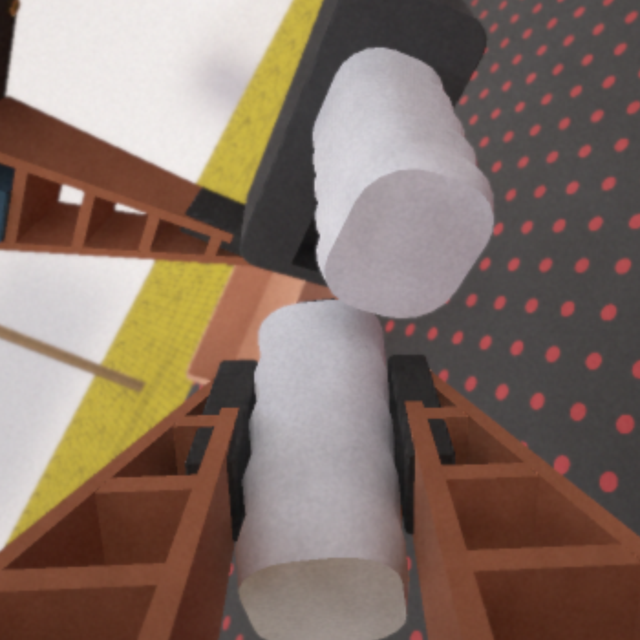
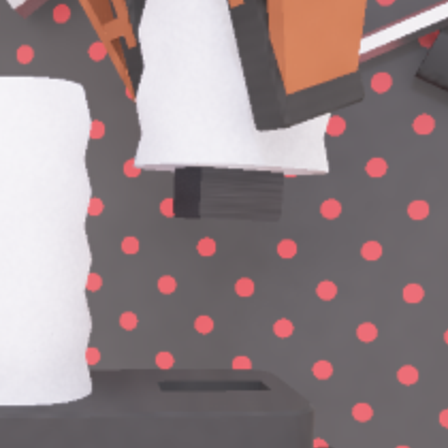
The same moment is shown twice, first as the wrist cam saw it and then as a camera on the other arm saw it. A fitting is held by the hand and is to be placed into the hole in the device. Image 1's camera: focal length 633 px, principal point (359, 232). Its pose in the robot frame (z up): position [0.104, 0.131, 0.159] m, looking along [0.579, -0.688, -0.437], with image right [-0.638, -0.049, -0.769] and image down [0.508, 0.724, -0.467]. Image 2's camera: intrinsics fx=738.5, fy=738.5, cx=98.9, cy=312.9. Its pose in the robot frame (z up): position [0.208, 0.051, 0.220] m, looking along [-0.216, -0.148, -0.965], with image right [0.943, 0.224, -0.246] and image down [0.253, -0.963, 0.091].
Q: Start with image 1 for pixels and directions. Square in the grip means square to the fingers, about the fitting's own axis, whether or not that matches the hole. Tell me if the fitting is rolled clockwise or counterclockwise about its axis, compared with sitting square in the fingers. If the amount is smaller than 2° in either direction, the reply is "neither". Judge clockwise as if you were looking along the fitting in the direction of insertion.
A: Counterclockwise
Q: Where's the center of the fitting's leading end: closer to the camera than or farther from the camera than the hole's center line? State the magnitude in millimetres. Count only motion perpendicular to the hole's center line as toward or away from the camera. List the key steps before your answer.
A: Image 1: leading end at (324, 327), hole at (318, 241)
Image 2: leading end at (227, 219), hole at (212, 385)
Let g be the gap along the axis, d the offset away from image 1's camera, and s the offset to the right in image 1
s ≈ 0.6 mm
In image 1 it looks 18.5 mm out along the axis: 0.59 g + 0.81 d = 18.5
In image 2 it looks 27.5 mm out along the axis: 0.98 g + 0.12 d + 0.18 s = 27.5
Solving: g = 27.6 mm, d = 2.7 mm
Answer: 2.7 mm farther
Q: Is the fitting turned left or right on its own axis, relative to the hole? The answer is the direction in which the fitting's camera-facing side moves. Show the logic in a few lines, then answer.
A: Across its leading end, its midline runs from (308, 329) to (339, 326)
Matched to the hole, that would run from (309, 323) to (338, 331)
So it's rolled about 29° left
Answer: Left
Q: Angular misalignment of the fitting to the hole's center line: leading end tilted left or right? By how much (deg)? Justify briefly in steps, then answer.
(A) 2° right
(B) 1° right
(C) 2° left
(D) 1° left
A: Leading end at (324, 327)
50 mm back along its center line: (325, 564)
If it were straight, that would be at (334, 560)
The difference has a component of 8.8 px left
At about 6.64 px/mm, that's 8.8 / 6.64 = 1.3 mm
Its tail end leans asin(1.3 / 50) = 1° that way, so its leading end points right
Answer: B
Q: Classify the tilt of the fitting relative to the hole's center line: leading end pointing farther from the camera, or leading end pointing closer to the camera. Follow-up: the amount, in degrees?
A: 1° closer
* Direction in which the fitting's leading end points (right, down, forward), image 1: [-0.05, -0.60, 0.80]
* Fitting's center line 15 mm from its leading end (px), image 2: (232, 126)
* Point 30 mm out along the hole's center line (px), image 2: (215, 205)
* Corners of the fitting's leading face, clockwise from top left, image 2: (175, 217), (251, 220), (278, 221), (200, 218)
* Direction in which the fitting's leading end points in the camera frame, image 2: [-0.03, 0.99, 0.14]
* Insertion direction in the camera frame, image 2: [0.00, 0.99, 0.12]
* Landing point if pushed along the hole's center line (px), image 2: (224, 383)
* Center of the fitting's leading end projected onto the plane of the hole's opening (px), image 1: (320, 250)
